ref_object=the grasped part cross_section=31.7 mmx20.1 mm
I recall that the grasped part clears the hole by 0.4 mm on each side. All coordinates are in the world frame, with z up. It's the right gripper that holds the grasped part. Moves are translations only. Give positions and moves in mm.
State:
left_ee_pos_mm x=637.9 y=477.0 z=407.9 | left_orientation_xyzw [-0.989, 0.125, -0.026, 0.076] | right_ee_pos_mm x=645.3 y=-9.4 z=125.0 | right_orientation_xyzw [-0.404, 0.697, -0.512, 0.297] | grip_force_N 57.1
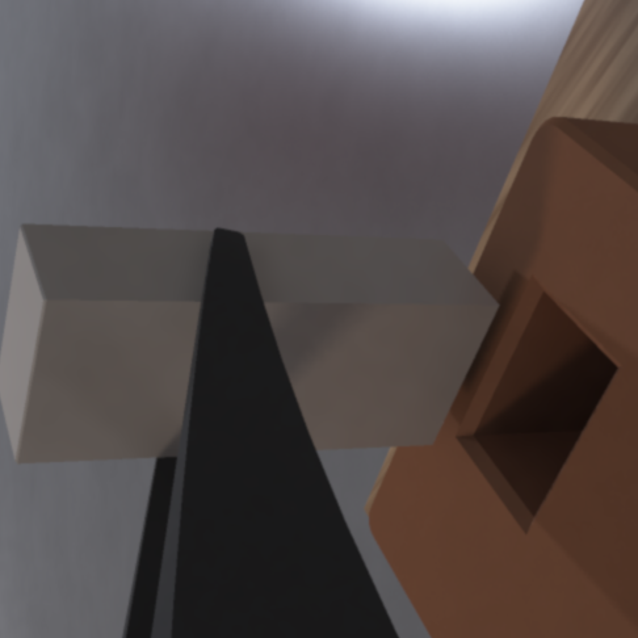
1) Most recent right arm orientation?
[-0.404, 0.697, -0.512, 0.297]
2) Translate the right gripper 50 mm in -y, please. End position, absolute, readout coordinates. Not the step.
x=645.3 y=-59.4 z=125.0
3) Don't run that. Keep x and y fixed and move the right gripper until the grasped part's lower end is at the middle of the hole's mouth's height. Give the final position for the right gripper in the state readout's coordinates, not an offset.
x=645.3 y=-9.4 z=118.7
